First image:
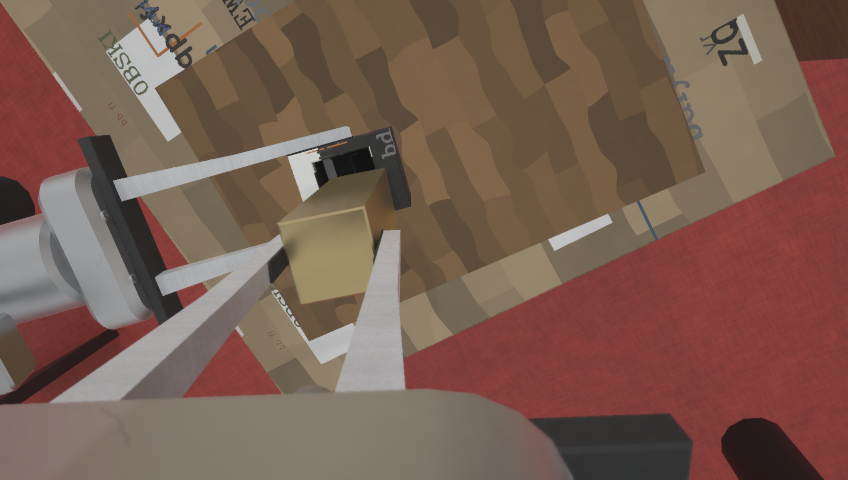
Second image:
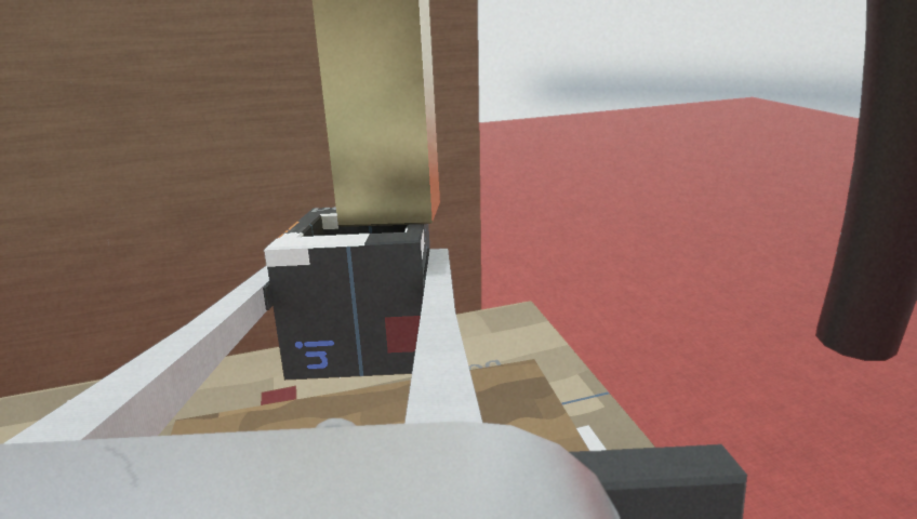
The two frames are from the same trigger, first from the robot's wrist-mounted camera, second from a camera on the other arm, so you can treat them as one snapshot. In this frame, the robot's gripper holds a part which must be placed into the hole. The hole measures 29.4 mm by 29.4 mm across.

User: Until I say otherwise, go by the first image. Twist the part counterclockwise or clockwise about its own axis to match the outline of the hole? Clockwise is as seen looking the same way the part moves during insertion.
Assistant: Counterclockwise

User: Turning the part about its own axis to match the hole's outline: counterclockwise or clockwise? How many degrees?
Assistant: Counterclockwise, 4°

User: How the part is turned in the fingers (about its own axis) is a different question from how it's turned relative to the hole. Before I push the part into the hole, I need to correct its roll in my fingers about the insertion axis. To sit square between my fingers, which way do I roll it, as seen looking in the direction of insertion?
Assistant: Clockwise

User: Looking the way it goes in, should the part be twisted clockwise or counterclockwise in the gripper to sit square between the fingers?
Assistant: It should be twisted clockwise in the gripper.

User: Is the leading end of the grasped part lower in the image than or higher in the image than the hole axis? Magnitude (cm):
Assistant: Lower, 0.79 cm

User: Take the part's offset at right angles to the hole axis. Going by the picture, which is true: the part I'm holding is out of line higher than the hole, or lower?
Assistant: lower
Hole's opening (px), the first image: (349, 183)
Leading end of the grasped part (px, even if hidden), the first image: (364, 199)
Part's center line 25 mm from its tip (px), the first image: (359, 208)
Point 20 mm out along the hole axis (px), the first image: (344, 189)
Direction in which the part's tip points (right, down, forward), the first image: [-0.01, -0.25, 0.97]
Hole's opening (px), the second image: (359, 222)
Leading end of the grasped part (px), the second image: (392, 215)
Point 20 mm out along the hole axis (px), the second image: (352, 155)
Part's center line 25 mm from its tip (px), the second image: (386, 133)
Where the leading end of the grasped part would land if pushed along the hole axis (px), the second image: (392, 217)
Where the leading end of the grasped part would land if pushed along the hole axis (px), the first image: (365, 199)

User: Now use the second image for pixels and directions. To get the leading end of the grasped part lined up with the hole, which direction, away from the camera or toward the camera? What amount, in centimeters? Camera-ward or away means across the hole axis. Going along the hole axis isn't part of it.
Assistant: Toward, 0.41 cm

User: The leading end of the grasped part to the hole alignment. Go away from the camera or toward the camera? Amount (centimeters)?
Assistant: Toward, 0.41 cm
